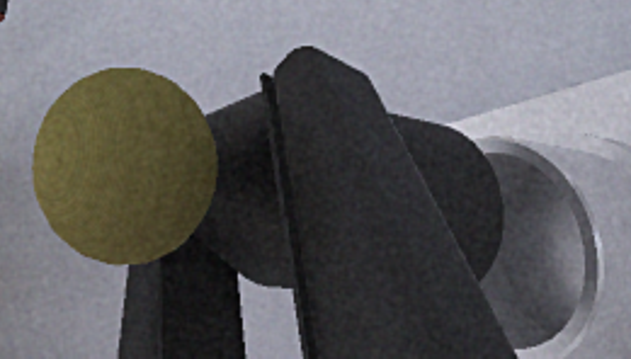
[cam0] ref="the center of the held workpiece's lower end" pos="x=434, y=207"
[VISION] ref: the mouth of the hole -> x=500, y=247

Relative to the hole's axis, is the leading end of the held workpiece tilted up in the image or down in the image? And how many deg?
1 deg down

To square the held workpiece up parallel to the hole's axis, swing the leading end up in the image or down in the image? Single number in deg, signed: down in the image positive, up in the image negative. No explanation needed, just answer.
-1

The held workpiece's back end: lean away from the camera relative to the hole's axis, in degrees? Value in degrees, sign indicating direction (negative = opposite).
-1

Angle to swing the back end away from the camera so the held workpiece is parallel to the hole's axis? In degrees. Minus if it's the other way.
1

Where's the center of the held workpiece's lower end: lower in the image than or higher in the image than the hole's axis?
Higher

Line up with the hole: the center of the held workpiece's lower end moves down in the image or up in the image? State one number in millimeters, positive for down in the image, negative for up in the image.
3

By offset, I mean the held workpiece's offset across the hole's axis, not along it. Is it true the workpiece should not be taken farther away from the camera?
Yes
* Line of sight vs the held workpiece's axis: 36 deg
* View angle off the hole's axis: 34 deg
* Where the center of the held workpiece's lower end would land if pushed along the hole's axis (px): x=477, y=212
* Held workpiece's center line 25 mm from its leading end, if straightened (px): x=273, y=190
